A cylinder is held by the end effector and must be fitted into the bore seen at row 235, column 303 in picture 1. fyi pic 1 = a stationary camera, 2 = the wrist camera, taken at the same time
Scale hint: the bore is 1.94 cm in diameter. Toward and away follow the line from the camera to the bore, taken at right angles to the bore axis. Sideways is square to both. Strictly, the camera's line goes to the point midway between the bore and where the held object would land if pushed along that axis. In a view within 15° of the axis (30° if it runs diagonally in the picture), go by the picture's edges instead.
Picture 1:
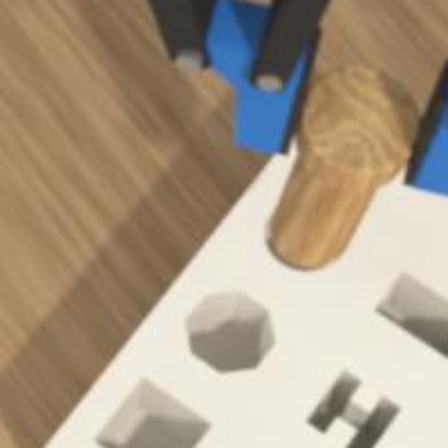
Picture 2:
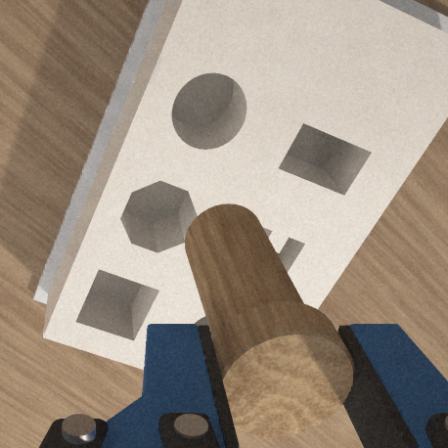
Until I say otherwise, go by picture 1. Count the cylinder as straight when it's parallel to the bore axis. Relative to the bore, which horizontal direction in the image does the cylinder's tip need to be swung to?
Right
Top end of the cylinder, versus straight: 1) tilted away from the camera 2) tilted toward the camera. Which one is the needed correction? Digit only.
1
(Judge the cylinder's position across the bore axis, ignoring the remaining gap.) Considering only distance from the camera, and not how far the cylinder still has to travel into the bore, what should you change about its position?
Move it farther from the camera
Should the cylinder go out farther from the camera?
Yes
